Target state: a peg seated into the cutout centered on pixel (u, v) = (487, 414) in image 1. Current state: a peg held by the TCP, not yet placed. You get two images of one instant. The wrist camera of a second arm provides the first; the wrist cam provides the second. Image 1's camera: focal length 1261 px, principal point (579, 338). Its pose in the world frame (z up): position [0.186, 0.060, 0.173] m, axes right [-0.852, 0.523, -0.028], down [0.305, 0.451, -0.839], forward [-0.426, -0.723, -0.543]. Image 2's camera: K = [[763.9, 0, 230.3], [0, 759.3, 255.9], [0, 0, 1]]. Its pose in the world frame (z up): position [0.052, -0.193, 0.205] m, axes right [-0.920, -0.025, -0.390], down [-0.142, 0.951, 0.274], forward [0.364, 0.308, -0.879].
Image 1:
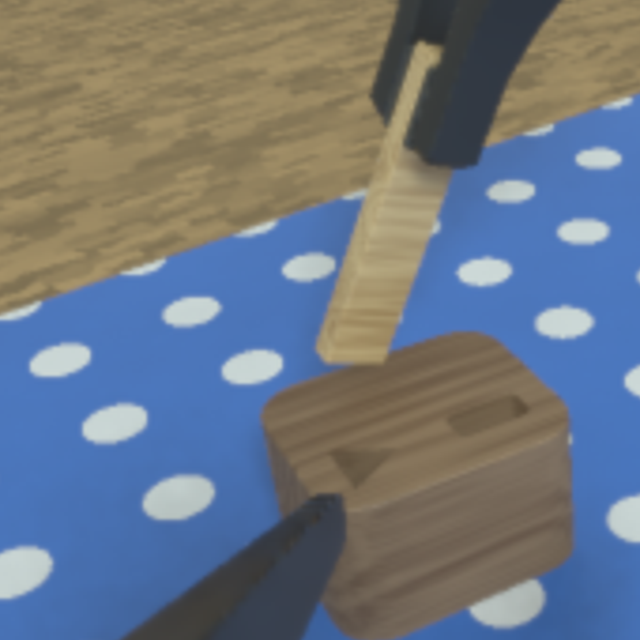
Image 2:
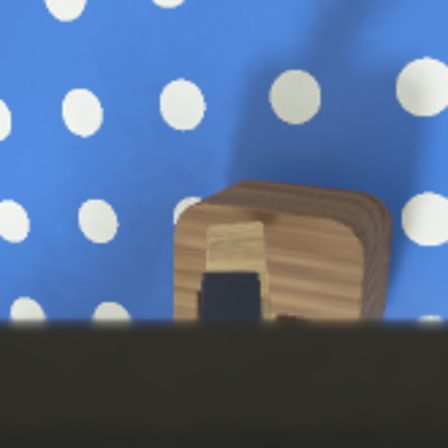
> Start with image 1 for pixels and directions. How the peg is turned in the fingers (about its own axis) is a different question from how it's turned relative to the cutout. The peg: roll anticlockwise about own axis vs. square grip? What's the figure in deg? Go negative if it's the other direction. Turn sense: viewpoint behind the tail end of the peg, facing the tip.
4
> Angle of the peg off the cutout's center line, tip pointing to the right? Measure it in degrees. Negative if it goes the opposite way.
-24
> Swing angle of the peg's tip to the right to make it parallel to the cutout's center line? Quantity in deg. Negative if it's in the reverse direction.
24
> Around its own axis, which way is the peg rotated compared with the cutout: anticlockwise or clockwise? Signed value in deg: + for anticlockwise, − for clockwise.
5
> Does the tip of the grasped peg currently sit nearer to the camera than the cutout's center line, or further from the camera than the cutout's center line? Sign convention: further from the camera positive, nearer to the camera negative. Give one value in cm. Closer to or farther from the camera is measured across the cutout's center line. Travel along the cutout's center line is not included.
1.74
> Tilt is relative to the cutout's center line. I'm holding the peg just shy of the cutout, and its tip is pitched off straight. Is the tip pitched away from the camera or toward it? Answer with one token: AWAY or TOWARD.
TOWARD
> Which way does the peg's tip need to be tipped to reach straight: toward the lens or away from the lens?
Away from the lens, by 2°.
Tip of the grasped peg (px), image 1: (349, 356)
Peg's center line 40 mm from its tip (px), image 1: (413, 174)
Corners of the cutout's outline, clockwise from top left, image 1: (442, 418), (513, 392), (533, 411), (461, 438)
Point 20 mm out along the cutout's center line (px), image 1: (480, 325)
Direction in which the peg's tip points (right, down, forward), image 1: [-0.37, 0.84, 0.41]
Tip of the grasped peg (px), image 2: (236, 233)
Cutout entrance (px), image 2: (302, 331)
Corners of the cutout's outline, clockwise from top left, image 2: (275, 312), (332, 322), (330, 351), (273, 340)
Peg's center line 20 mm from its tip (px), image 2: (237, 268)
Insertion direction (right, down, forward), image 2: [0.39, -0.27, 0.88]
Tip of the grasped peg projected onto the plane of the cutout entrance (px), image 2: (244, 228)
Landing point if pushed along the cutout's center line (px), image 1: (353, 379)
